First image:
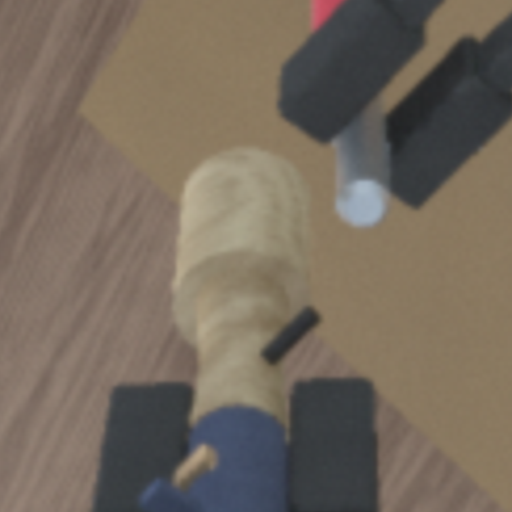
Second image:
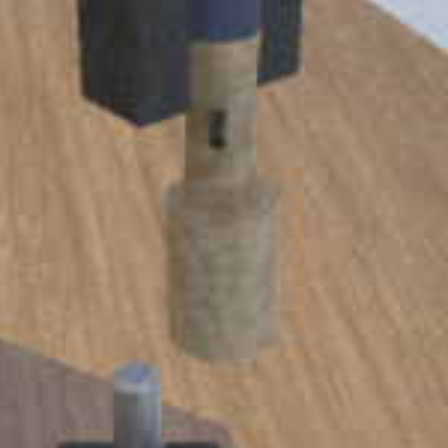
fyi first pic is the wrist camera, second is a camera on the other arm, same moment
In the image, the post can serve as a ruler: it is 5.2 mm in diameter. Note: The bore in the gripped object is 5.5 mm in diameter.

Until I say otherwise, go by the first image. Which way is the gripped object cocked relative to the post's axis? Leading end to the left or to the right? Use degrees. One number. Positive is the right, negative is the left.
-1
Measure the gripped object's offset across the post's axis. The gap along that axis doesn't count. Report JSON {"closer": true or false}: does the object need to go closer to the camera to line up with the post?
{"closer": false}
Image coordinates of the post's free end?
(364, 208)
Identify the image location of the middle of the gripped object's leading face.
(246, 202)
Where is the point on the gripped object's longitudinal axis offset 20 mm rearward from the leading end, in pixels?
(242, 332)
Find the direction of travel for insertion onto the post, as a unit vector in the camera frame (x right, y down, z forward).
[-0.04, -0.50, 0.86]
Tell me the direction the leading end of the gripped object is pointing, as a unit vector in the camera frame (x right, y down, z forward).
[-0.05, -0.51, 0.86]
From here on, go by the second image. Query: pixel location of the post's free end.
(134, 372)
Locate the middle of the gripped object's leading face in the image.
(223, 332)
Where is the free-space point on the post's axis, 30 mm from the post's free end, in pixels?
(123, 105)
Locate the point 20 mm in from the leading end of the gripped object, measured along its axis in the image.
(220, 165)
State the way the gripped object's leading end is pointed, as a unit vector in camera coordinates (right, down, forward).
[0.02, 0.84, 0.55]
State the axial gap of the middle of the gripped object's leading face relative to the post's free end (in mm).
1
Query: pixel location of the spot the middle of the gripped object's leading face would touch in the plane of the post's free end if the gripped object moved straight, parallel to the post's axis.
(223, 340)
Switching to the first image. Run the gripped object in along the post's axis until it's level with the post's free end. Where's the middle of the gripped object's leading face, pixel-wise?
(247, 196)
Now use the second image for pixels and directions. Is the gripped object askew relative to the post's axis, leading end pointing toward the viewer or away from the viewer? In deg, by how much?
0°
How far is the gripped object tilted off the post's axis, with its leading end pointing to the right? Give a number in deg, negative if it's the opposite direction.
1
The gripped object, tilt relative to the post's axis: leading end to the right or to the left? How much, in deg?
1° right
